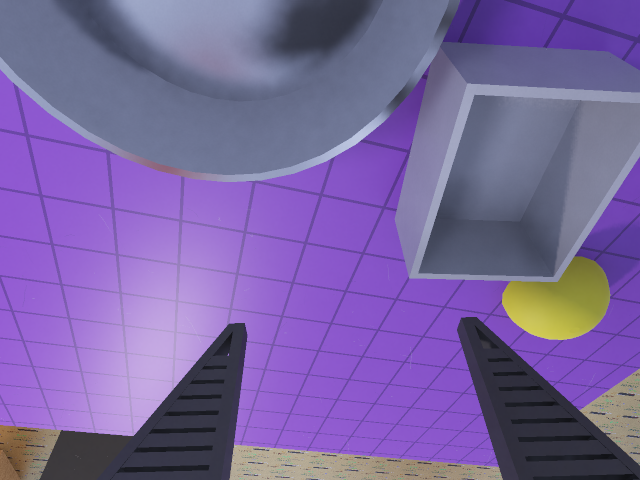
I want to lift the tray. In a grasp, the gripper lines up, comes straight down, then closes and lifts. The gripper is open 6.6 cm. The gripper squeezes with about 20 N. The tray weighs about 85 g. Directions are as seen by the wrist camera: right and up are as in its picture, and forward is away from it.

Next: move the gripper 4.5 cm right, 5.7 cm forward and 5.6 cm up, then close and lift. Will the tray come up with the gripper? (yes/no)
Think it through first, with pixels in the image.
Open fingertips: (370, 175) and (517, 172)
Their height above the table: 4.5 cm
Way in: clear.
The fingers overlap it by 0.6 cm from their tips.
Width at the pads: 0.4 cm
Once gripped, the pads press on it head-on.
Weight: about 85 g
Center of mass: (498, 166), 4.1 cm horizontally from the middle of where it's gripped
The pads can hold that.
Answer: yes

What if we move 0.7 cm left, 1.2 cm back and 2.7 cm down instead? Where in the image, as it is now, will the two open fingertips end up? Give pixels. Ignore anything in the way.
(212, 433) and (447, 427)

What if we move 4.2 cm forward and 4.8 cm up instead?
(264, 189) and (424, 185)

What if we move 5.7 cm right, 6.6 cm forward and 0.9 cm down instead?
(393, 317) and (533, 313)

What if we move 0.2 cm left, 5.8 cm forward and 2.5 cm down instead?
(264, 357) and (411, 353)
